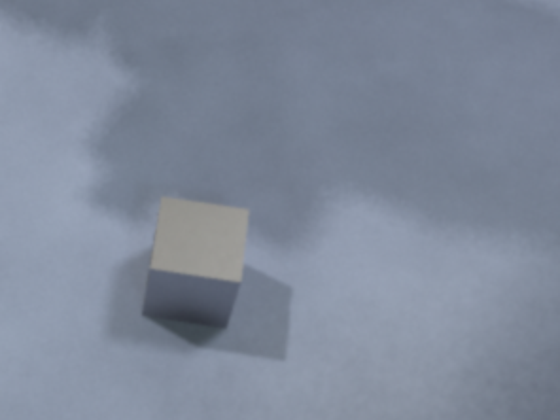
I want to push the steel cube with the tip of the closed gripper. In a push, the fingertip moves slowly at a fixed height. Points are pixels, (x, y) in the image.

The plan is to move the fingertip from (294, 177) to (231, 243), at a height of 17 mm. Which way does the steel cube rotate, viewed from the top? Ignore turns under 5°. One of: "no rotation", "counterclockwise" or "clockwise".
clockwise
